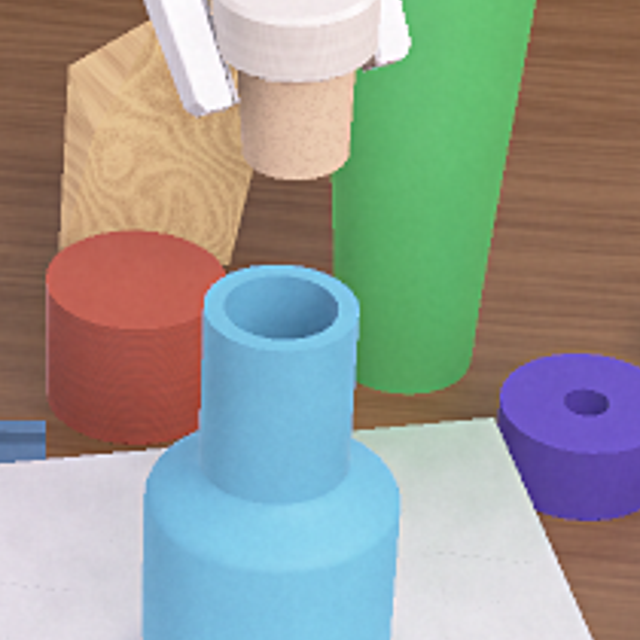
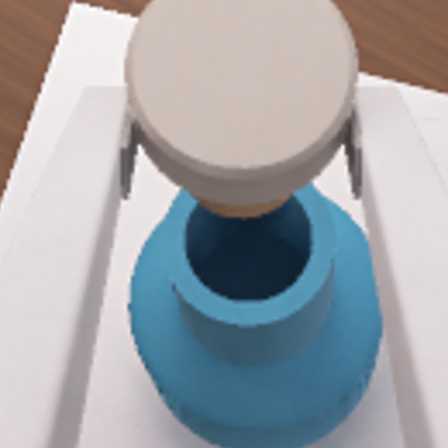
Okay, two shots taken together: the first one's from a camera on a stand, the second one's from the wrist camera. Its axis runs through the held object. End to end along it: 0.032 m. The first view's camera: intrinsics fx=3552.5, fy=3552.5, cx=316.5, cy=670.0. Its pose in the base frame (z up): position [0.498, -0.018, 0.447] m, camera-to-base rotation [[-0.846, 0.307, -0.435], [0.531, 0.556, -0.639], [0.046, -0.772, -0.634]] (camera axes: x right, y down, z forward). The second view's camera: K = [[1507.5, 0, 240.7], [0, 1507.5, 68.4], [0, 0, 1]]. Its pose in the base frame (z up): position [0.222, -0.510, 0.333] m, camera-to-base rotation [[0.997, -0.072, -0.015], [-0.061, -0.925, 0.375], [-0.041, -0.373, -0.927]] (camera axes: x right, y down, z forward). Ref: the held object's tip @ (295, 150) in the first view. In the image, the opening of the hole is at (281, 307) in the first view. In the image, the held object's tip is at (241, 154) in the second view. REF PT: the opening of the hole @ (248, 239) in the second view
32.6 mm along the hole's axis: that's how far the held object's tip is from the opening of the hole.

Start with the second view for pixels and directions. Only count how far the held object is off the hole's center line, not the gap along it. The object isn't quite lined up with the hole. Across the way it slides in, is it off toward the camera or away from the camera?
away

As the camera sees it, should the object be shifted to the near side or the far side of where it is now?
the near side

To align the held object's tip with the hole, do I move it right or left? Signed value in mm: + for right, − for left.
-1

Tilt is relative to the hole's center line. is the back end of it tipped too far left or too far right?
right

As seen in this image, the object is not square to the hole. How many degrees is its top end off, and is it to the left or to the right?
2.3 degrees, to the right
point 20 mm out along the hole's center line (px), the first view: (286, 208)
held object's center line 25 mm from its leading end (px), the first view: (296, 18)
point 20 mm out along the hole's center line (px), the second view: (243, 201)
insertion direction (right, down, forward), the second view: [0.04, 0.37, 0.93]
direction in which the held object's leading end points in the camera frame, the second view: [0.00, 0.37, 0.93]
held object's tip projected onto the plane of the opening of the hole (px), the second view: (249, 222)
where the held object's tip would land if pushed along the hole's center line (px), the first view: (287, 315)

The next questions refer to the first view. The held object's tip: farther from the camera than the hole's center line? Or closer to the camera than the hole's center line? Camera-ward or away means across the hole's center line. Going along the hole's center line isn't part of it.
closer

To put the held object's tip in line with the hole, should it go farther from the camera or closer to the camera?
farther
